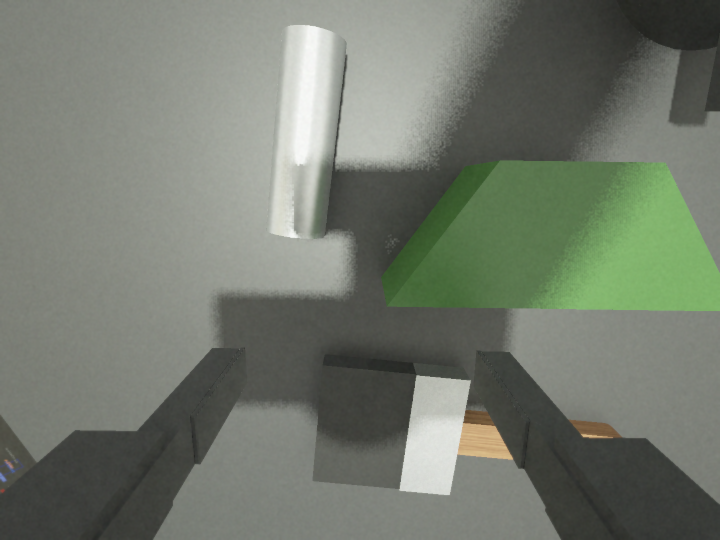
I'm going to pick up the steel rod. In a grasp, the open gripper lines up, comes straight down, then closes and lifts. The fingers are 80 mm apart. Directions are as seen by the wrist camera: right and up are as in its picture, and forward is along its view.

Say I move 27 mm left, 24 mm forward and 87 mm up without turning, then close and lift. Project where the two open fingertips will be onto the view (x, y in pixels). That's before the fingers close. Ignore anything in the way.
(199, 140) and (392, 142)

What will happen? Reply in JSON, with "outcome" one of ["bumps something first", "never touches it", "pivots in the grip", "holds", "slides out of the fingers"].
{"outcome": "holds"}

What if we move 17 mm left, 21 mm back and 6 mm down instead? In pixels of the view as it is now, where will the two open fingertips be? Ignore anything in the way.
(169, 403) and (439, 407)
